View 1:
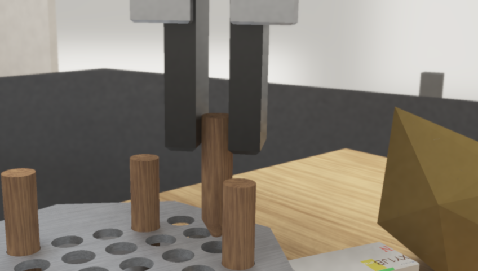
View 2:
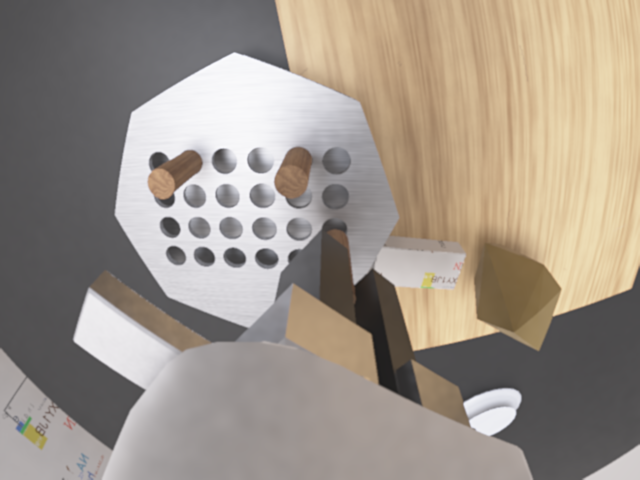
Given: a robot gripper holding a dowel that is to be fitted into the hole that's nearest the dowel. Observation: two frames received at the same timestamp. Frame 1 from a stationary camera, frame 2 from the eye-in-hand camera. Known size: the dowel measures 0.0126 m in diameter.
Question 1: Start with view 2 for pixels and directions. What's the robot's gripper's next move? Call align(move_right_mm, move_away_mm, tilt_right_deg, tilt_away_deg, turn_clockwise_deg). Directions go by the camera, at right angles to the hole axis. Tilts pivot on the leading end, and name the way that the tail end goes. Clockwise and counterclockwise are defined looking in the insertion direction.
align(0.0, 0.1, 0, 0, 0)
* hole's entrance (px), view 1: (216, 246)
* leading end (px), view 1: (216, 235)
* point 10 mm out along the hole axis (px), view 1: (216, 224)
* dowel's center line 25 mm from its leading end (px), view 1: (216, 177)
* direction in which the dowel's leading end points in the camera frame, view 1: [-0.01, 0.98, 0.20]
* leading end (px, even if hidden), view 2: (334, 234)
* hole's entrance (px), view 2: (334, 230)
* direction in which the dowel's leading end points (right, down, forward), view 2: [0.00, -0.45, 0.89]
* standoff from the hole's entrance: 5 mm
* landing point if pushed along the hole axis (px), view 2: (334, 229)
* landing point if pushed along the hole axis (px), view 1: (216, 246)
